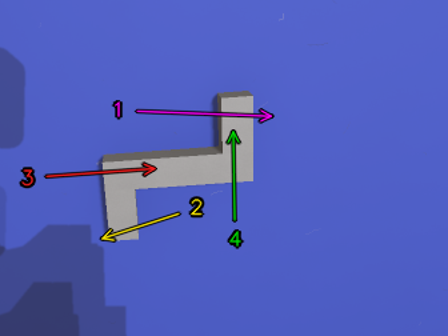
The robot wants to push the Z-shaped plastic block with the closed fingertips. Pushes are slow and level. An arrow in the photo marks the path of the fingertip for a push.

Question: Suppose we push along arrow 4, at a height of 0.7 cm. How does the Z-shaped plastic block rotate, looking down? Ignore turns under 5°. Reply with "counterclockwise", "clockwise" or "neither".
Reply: counterclockwise
